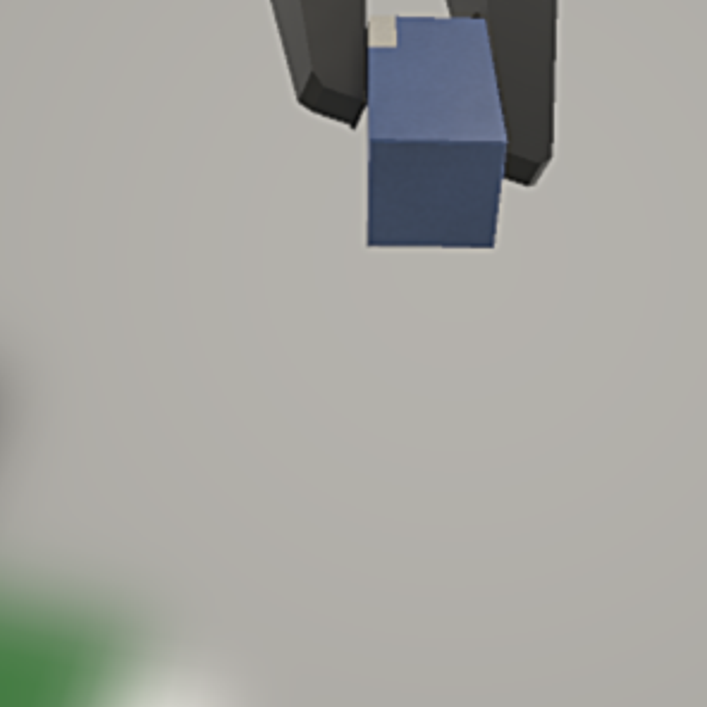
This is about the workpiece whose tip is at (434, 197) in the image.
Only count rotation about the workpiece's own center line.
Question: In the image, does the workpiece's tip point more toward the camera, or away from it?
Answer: Toward
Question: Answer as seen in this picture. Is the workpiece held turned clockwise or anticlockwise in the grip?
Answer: Anticlockwise
